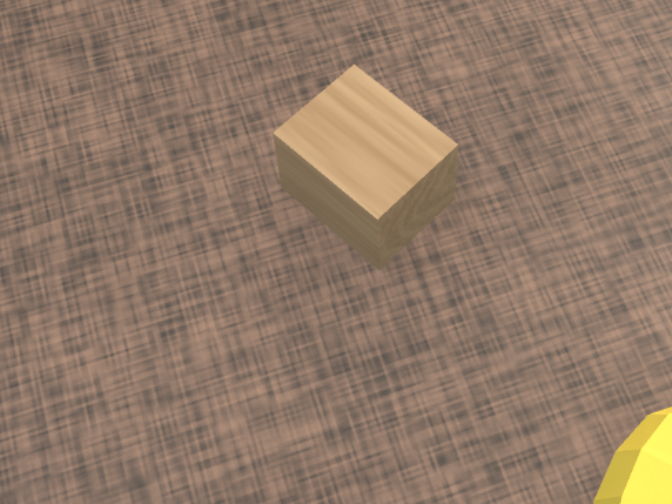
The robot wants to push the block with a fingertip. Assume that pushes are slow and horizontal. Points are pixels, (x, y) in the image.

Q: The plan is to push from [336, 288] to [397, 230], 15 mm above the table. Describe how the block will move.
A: It slides, and turns counterclockwise by about 25° (seen from above).
